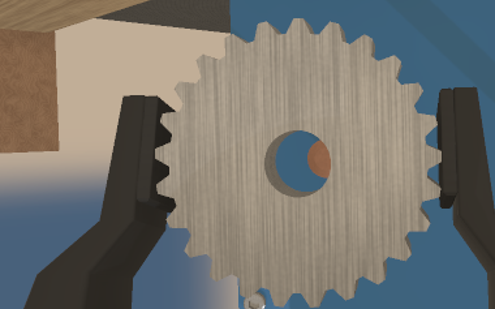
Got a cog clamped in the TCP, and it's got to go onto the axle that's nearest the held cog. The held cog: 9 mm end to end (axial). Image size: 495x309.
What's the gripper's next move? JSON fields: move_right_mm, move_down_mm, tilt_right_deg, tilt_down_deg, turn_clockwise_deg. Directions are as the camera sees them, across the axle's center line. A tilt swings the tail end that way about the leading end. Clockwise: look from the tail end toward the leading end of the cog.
{"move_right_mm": 0.5, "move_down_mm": 0.9, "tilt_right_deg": 0, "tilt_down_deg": 0, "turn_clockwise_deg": 0}
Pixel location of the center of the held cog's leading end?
(306, 160)
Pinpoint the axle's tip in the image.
(325, 158)
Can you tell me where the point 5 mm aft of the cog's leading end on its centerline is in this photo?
(301, 162)
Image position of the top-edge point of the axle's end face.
(325, 147)
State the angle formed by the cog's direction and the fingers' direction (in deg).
74°
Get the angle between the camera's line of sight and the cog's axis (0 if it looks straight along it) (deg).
10°
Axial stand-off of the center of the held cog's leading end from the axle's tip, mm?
Can't tell exactly when looking along the axis: about 17 to 32 mm. A look from the side would settle it.
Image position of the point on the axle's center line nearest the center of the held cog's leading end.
(308, 165)
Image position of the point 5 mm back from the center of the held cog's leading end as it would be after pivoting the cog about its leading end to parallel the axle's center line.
(301, 162)
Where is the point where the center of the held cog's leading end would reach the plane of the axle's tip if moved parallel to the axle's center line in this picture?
(323, 154)
